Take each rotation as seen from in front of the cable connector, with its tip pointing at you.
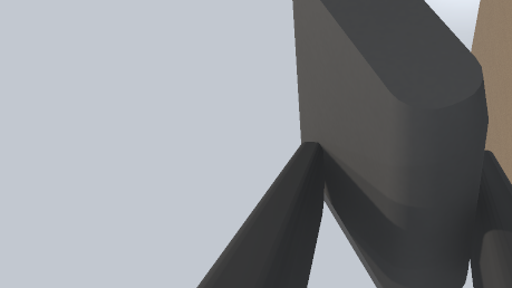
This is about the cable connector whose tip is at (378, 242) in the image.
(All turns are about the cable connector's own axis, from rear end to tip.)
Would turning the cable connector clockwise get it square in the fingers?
no

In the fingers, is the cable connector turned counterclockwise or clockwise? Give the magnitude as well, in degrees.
32 deg clockwise
